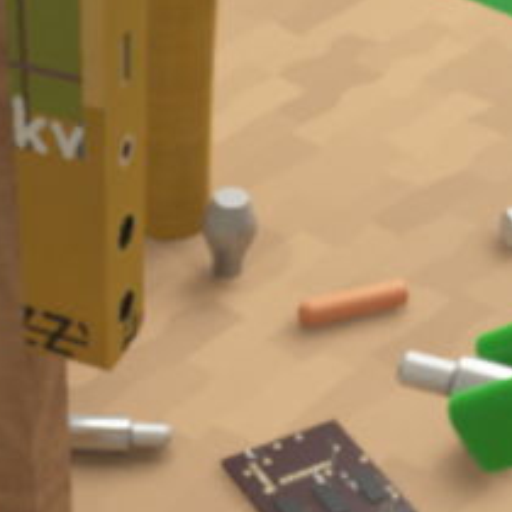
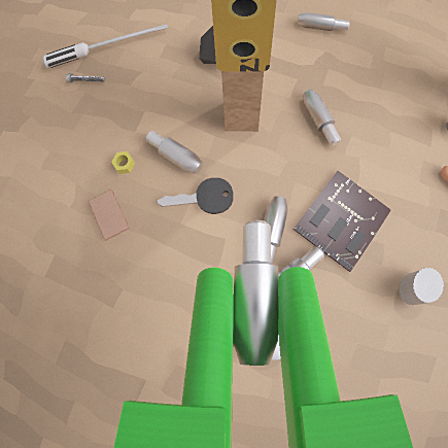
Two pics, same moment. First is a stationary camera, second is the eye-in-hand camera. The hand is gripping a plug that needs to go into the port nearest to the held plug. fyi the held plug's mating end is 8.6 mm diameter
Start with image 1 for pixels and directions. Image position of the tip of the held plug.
(400, 366)
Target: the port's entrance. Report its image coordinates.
(126, 307)
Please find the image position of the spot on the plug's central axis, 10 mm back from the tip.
(441, 377)
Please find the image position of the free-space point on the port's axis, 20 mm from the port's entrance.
(199, 327)
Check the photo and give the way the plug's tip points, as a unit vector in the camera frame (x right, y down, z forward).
[-0.89, -0.30, 0.34]
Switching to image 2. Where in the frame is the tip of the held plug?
(256, 222)
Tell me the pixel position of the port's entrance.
(243, 49)
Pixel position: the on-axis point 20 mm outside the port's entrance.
(243, 89)
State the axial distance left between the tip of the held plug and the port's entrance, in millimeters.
70 mm
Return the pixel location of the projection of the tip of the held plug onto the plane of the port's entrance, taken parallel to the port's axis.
(254, 47)
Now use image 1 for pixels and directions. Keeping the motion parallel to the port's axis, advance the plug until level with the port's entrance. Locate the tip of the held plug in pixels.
(133, 292)
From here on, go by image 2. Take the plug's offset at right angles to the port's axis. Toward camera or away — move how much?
1 mm away from the camera.
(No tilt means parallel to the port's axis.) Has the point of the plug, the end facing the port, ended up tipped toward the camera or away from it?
Away from it
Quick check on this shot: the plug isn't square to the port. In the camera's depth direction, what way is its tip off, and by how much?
Away from the camera, 2°
